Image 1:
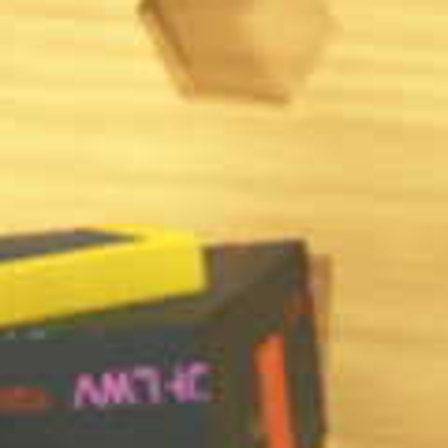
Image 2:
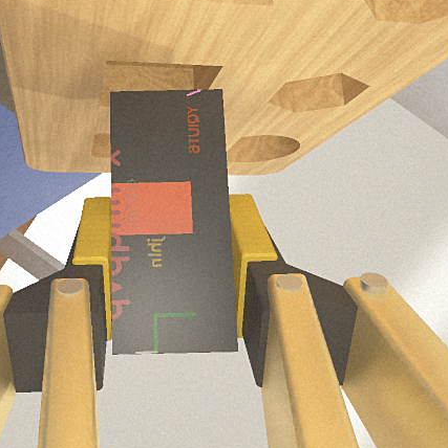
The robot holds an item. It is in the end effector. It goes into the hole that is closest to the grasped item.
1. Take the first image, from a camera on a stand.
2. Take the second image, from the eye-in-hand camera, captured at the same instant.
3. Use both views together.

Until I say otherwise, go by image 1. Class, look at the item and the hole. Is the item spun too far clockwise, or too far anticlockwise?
anticlockwise
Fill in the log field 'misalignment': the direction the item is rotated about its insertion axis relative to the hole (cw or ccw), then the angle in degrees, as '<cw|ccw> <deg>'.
ccw 8.8
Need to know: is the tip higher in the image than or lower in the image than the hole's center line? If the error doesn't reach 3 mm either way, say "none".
none
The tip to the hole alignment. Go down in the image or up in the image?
down
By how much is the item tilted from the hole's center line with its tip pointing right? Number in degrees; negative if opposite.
0.0
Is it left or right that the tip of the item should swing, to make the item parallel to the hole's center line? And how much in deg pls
0.0 degrees
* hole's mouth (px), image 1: (224, 349)
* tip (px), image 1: (217, 343)
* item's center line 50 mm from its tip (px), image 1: (118, 427)
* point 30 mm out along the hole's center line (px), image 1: (169, 397)
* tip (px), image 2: (164, 111)
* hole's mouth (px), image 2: (155, 87)
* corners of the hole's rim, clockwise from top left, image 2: (106, 60), (223, 66), (195, 109), (97, 106)
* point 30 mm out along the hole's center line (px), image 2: (158, 199)
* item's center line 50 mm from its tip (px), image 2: (170, 307)
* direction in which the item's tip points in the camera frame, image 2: [-0.02, -0.97, 0.23]
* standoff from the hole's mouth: 6 mm
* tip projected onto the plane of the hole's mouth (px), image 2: (163, 88)
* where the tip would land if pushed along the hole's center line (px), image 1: (228, 334)
